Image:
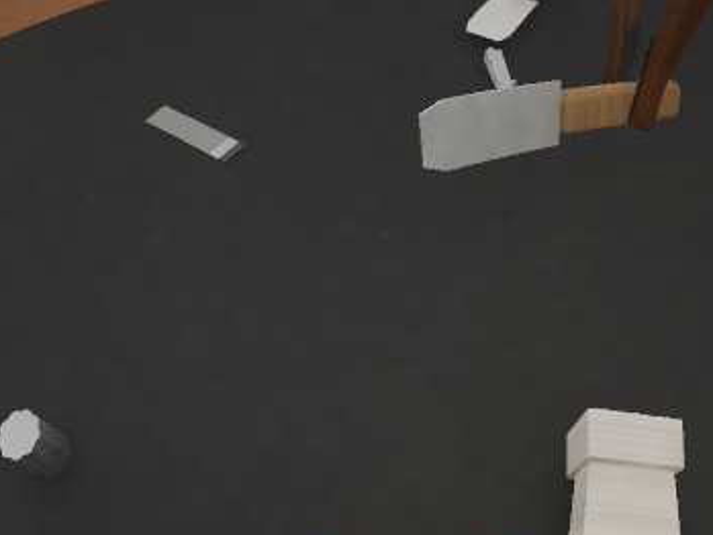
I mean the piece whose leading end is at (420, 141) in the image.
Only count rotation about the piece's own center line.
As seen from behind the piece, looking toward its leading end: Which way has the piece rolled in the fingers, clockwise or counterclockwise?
clockwise
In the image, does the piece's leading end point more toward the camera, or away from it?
toward
